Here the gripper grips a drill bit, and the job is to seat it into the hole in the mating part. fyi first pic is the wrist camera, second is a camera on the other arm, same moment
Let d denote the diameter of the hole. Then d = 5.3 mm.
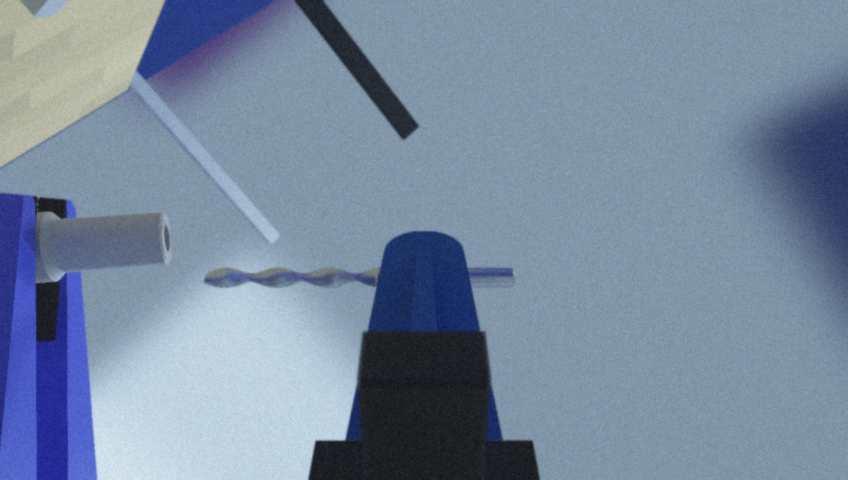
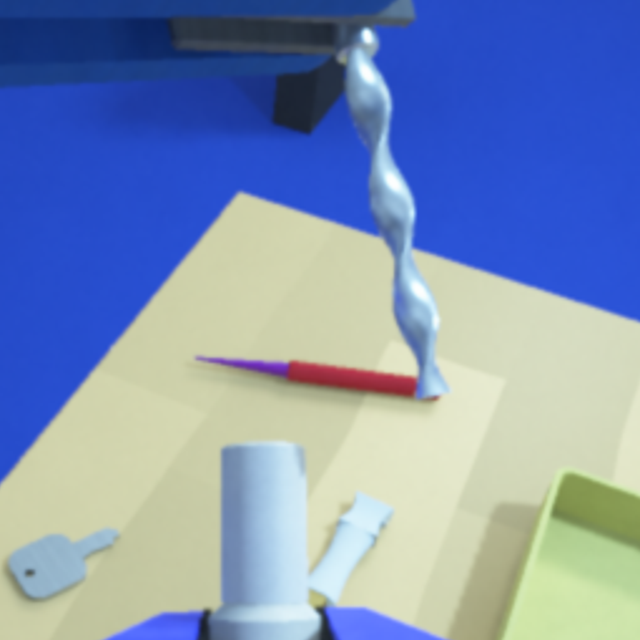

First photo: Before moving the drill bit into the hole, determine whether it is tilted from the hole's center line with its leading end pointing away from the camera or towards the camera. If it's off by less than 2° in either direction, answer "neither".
Away
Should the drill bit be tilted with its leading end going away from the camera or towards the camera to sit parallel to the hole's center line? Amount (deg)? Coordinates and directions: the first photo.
12° towards
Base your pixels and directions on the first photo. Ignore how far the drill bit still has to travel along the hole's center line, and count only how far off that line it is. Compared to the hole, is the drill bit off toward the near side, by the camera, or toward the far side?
Toward the far side, 20 mm.
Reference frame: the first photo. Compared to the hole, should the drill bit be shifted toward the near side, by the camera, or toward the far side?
Toward the near side, 20 mm.
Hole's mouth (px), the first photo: (166, 238)
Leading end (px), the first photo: (207, 277)
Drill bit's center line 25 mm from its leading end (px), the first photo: (315, 277)
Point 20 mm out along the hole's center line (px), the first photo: (270, 230)
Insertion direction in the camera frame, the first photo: [-0.98, 0.08, -0.21]
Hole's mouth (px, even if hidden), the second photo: (262, 446)
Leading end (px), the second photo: (433, 395)
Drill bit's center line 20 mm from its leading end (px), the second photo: (395, 220)
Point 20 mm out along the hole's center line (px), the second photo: (261, 284)
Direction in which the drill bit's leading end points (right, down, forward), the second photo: [0.22, 0.98, 0.00]
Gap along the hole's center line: 5 mm
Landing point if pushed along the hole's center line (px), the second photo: (434, 435)
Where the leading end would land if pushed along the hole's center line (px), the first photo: (186, 279)
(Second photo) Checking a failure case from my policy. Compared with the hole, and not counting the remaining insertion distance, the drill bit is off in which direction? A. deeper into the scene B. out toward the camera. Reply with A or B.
B
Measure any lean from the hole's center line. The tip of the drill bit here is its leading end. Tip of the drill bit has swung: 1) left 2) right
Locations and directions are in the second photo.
2
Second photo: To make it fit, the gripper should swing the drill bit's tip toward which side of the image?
Left
